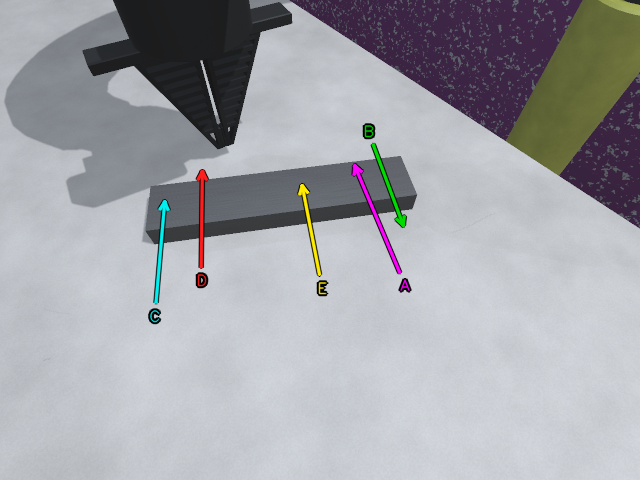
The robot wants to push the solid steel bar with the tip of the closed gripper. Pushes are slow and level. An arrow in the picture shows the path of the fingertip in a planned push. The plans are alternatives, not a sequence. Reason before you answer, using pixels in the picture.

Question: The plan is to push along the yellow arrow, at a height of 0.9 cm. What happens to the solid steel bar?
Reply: Center of mass: [283, 197]
Path: [319, 274] to [302, 185]
Looking along the push, its line passes 1.3 cm right of the center of mass.
Pushing on the right turns it counterclockwise.
Answer: It slides, and turns counterclockwise by about 20° (seen from above).

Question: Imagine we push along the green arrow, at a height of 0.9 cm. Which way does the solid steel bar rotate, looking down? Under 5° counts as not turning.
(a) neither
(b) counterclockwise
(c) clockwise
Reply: Center of mass: [283, 197]
Path: [373, 144] to [403, 225]
Looking along the push, its line passes 6.7 cm left of the center of mass.
Pushing on the left turns it clockwise.
Answer: c

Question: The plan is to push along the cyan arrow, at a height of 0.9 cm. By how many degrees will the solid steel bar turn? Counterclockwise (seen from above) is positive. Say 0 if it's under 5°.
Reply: Center of mass: [283, 197]
Path: [156, 302] to [164, 201]
Looking along the push, its line passes 7.3 cm left of the center of mass.
Pushing on the left turns it clockwise.
Answer: -16

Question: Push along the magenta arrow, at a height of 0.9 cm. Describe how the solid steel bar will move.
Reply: Center of mass: [283, 197]
Path: [399, 272] to [354, 165]
Looking along the push, its line passes 5.1 cm right of the center of mass.
Pushing on the right turns it counterclockwise.
Answer: It slides, and turns counterclockwise by about 25° (seen from above).
